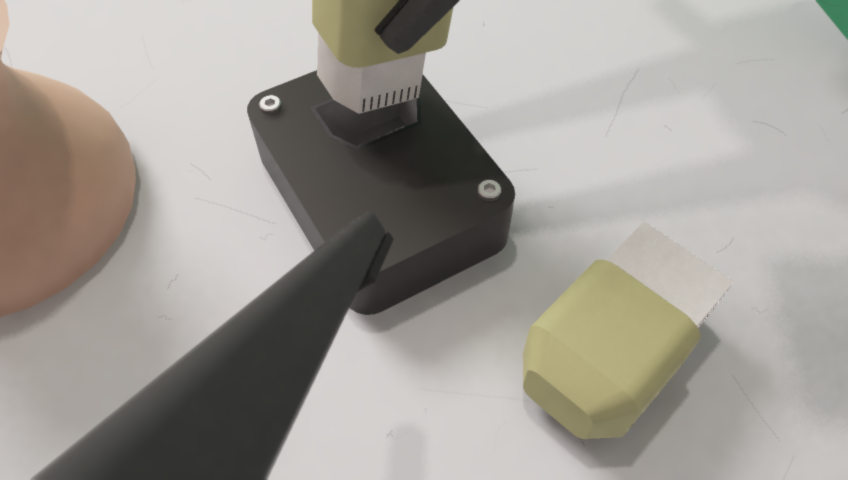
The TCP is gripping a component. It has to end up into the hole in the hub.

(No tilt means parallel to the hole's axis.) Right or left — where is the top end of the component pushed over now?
It is pushed over to the right.

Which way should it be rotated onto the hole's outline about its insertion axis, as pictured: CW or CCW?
CCW

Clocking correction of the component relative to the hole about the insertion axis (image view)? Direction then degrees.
CCW 1.5 deg

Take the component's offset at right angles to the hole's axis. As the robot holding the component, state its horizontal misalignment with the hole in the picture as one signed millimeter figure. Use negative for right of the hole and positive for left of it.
-0.9 mm

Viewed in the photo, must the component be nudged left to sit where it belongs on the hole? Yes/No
Yes

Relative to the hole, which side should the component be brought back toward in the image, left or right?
Left

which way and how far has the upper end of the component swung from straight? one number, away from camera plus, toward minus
+4.0°

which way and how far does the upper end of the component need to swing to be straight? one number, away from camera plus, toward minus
-4.0°
